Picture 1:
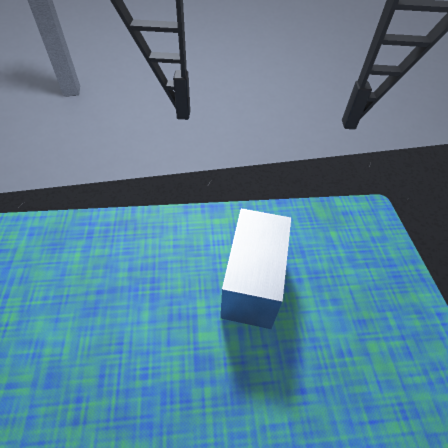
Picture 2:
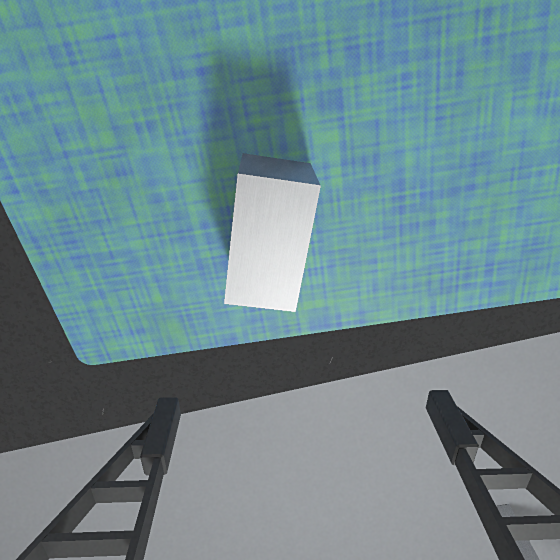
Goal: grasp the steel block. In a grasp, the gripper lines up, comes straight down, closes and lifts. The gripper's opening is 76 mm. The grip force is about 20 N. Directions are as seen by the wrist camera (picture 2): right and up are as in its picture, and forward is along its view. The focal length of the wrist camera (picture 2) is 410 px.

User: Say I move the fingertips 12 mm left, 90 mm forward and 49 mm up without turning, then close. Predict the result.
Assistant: The fingers miss it, and close on air.
